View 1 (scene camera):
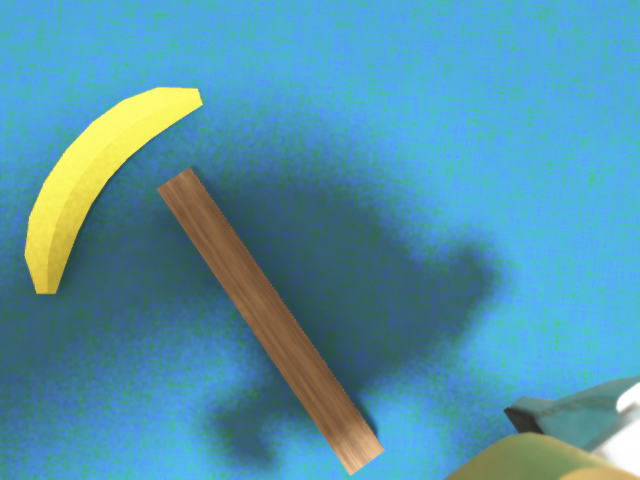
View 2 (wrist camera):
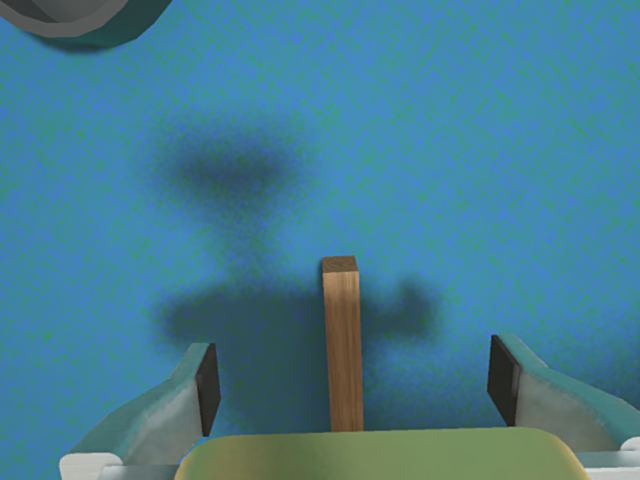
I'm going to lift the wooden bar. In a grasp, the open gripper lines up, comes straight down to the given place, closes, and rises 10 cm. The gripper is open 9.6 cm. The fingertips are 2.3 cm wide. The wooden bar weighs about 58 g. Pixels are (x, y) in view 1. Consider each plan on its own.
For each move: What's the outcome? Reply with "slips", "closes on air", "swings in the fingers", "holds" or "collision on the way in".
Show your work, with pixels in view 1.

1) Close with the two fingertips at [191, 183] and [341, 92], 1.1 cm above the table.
Way in: a finger hits the wooden bar at [182, 172].
Answer: collision on the way in

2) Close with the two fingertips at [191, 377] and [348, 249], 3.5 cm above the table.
Way in: clear.
Between the pads: nothing. They close 0.7 cm short of it.
Answer: closes on air
